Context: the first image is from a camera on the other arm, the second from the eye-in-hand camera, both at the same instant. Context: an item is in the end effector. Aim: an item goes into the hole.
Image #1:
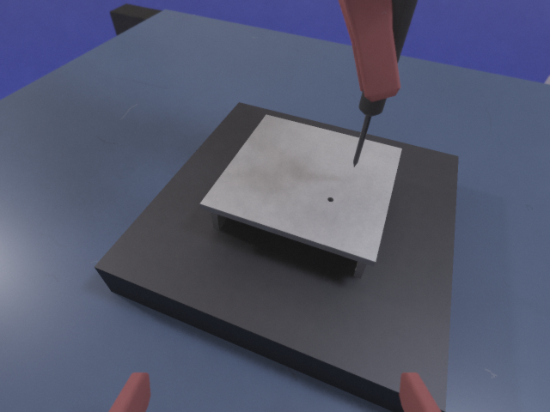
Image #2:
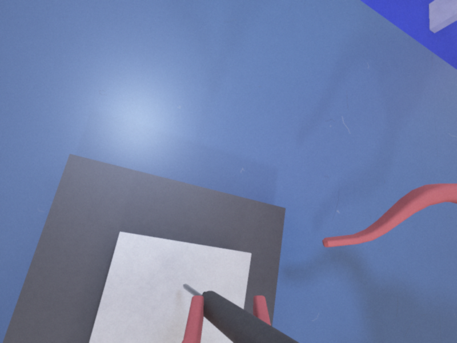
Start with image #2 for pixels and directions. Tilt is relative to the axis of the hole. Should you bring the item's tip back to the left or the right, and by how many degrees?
The right, 4°
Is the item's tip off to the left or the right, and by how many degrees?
The left, 4°
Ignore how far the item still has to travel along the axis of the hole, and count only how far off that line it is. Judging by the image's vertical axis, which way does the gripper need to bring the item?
Down
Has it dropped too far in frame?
No
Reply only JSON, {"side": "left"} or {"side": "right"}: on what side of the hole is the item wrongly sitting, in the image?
{"side": "left"}
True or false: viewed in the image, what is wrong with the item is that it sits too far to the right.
False
